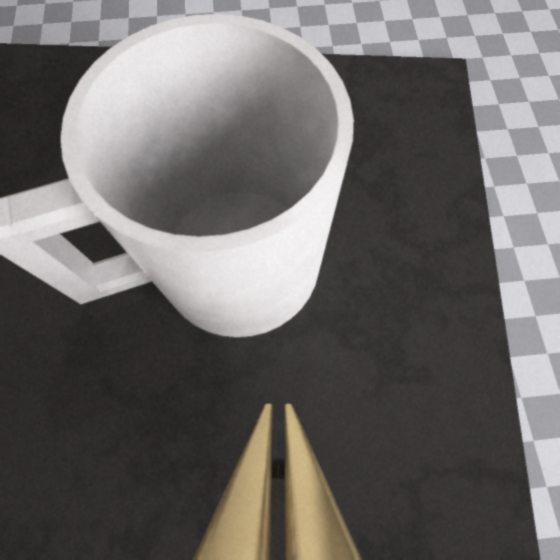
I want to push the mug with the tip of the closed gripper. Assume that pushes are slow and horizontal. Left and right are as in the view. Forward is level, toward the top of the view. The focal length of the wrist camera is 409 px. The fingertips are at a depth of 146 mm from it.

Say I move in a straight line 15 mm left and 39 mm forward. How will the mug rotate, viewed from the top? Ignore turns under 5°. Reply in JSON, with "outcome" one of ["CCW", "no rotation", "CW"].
{"outcome": "no rotation"}
